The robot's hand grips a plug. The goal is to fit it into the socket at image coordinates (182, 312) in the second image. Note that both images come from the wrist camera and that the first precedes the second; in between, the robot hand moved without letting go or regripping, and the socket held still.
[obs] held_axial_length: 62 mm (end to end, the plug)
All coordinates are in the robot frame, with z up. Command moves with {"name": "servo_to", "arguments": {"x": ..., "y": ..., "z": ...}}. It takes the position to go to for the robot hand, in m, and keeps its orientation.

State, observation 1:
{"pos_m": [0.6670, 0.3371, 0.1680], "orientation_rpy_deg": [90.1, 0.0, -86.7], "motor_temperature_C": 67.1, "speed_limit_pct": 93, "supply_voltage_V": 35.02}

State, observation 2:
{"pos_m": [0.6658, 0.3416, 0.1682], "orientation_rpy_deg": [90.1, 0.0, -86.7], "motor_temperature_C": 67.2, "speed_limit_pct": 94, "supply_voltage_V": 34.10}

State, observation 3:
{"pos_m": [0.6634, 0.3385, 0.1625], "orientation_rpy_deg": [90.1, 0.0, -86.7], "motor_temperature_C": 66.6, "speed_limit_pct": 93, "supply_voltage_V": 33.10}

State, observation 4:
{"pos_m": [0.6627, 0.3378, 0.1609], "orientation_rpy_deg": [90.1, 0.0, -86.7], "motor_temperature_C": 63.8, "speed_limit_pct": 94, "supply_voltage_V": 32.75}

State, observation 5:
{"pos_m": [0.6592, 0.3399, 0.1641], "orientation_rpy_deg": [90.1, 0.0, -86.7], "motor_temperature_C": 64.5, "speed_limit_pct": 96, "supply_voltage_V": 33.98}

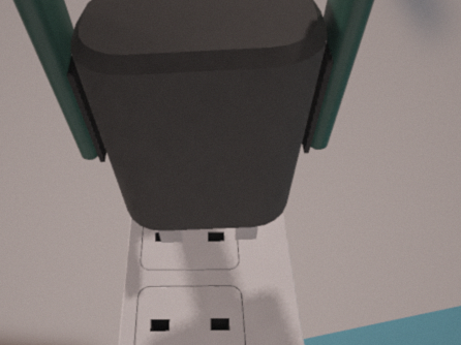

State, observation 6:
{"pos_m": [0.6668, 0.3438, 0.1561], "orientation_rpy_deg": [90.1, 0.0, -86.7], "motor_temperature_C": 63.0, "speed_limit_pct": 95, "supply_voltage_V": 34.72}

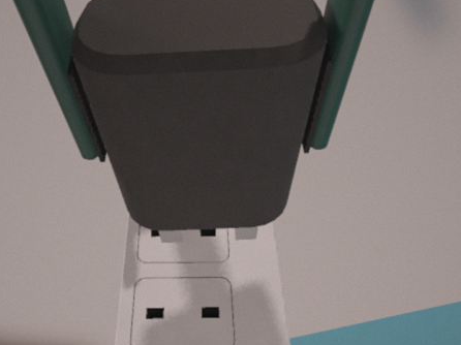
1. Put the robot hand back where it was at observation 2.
{"name": "servo_to", "arguments": {"x": 0.6658, "y": 0.3416, "z": 0.1682}}
